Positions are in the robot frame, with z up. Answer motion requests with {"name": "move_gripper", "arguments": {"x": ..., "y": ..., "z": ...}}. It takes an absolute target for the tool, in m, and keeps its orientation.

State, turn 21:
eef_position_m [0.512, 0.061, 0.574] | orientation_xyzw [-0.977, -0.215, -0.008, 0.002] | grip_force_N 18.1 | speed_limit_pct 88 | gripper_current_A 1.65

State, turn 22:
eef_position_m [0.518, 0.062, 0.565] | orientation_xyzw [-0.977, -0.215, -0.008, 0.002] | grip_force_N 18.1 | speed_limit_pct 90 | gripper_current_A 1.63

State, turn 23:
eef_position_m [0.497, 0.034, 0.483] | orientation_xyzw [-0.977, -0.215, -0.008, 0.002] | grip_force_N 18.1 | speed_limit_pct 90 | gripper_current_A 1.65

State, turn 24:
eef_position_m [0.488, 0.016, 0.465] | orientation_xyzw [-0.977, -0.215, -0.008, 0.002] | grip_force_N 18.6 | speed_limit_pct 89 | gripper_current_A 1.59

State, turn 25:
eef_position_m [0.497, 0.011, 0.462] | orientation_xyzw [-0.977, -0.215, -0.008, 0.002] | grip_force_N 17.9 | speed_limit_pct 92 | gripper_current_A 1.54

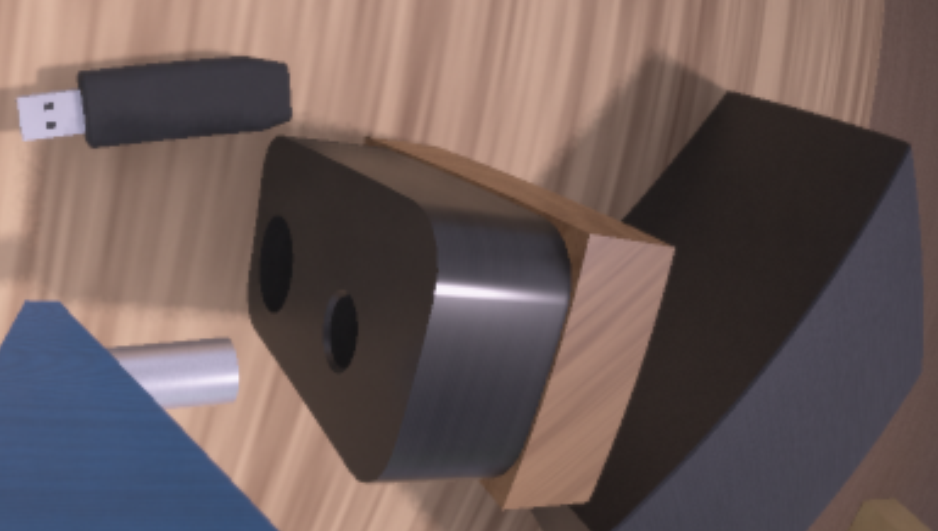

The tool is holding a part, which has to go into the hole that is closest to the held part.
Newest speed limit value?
92%

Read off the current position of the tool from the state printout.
[0.497, 0.011, 0.462]

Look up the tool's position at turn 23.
[0.497, 0.034, 0.483]

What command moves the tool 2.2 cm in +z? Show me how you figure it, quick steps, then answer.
Now at [0.497, 0.011, 0.462]
Move by [0.000, 0.000, 0.022]
x: 0.497 + 0.000 = 0.497
y: 0.011 + 0.000 = 0.011
z: 0.462 + 0.022 = 0.484
So: {"name": "move_gripper", "arguments": {"x": 0.497, "y": 0.011, "z": 0.484}}
